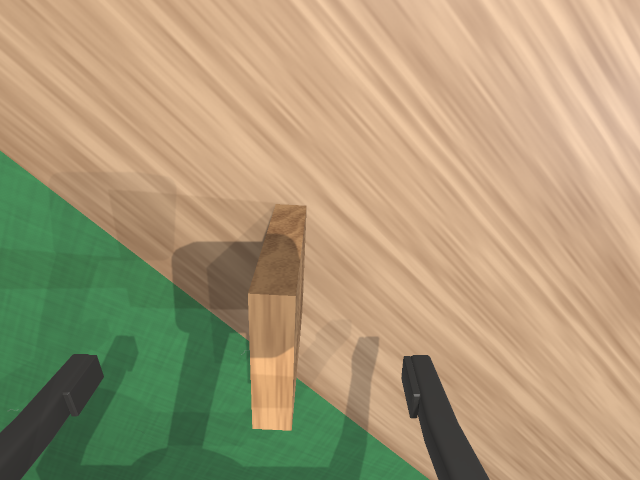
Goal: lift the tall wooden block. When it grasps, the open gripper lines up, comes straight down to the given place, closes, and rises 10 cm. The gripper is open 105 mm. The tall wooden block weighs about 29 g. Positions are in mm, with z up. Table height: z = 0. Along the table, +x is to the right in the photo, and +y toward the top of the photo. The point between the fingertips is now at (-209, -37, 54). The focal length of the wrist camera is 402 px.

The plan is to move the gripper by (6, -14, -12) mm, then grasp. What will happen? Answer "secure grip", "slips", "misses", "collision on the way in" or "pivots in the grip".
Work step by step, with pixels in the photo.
Open fingertips: (141, 371) and (410, 372)
Their height above the table: 42 mm
Way in: clear.
The fingers overlap it by 25 mm from their tips.
Width at the pads: 13 mm
Once gripped, the pads press on it head-on.
Weight: about 29 g
Center of mass: (282, 304), 26 mm horizontally from the middle of where it's gripped
The pads can hold that.
Answer: secure grip

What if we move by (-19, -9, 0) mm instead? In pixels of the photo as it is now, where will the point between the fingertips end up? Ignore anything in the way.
(198, 384)

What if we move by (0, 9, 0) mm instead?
(248, 345)

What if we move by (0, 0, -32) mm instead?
(263, 309)
